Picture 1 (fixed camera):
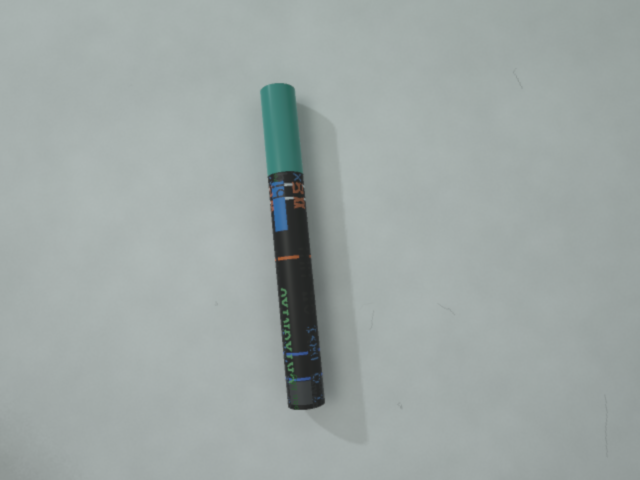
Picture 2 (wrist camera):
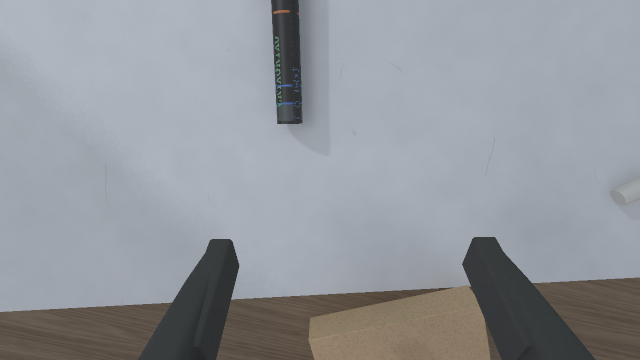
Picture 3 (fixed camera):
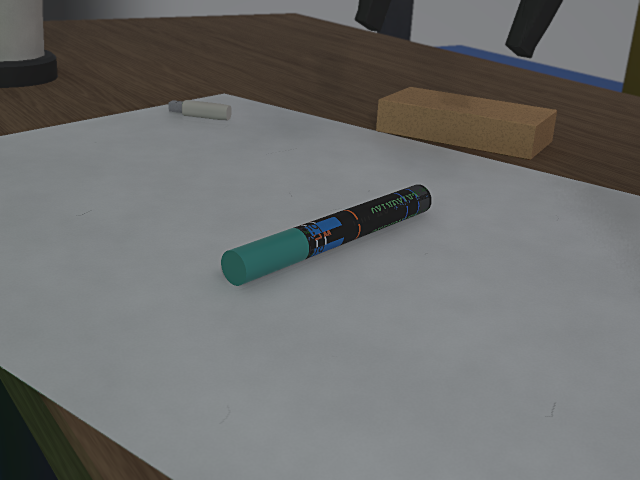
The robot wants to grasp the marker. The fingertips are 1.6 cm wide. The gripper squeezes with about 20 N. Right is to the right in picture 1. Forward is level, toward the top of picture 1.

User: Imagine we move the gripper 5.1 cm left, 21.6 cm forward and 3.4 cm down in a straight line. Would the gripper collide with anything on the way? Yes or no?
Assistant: No
